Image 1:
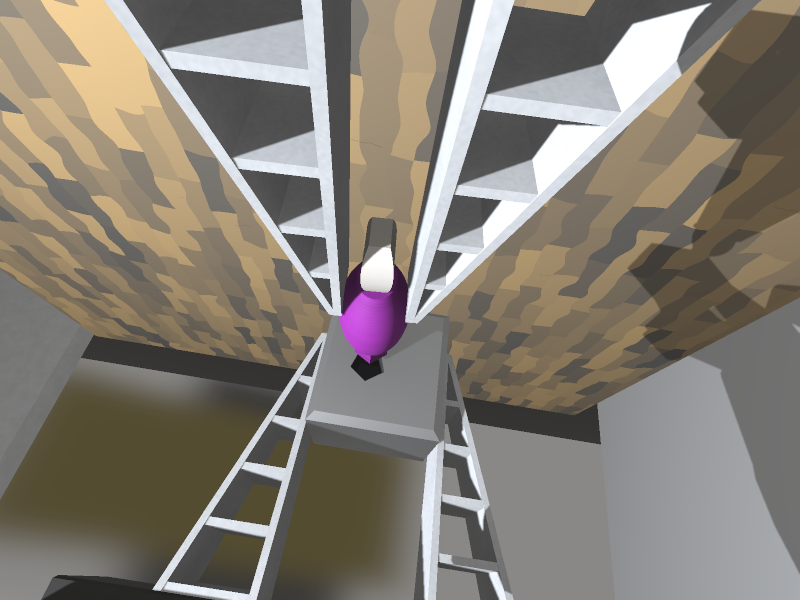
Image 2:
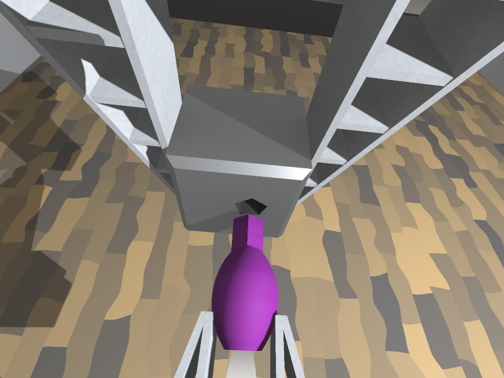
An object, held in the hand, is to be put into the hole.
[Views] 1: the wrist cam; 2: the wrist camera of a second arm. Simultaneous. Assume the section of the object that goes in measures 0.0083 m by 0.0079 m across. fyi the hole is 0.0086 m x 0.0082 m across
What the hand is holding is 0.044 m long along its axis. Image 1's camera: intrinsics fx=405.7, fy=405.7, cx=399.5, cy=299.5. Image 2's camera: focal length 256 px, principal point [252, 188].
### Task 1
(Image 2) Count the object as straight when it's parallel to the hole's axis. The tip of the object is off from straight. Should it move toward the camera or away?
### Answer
away
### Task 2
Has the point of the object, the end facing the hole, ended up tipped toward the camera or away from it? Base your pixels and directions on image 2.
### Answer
Toward the camera
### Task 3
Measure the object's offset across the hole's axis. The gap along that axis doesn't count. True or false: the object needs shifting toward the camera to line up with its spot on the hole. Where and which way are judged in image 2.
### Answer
True
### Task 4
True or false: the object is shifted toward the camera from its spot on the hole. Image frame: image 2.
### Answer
False
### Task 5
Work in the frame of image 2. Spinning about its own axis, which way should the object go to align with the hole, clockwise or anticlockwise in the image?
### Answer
It should go clockwise.
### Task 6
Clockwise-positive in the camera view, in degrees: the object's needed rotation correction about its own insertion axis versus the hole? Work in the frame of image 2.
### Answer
5°
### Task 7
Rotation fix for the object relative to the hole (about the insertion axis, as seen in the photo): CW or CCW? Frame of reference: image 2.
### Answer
CW
